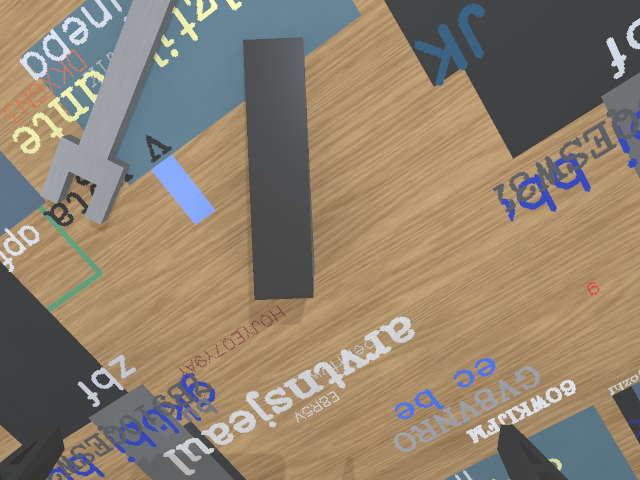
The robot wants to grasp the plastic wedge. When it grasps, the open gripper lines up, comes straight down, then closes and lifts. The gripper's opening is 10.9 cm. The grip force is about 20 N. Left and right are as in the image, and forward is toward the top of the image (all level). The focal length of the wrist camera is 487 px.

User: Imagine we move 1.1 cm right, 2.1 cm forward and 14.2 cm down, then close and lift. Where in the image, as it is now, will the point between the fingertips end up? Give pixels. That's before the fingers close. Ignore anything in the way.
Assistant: [321, 203]

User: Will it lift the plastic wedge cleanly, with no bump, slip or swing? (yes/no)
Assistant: yes

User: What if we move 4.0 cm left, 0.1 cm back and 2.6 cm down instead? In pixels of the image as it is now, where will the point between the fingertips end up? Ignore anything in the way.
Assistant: [154, 378]

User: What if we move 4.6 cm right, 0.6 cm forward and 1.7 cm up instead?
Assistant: [491, 470]

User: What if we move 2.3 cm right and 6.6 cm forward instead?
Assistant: [384, 174]

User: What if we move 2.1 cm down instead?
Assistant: [286, 385]

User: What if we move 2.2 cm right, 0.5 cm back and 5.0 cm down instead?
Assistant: [355, 345]

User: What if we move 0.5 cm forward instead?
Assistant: [279, 421]

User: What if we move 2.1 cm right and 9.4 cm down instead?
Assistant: [345, 280]
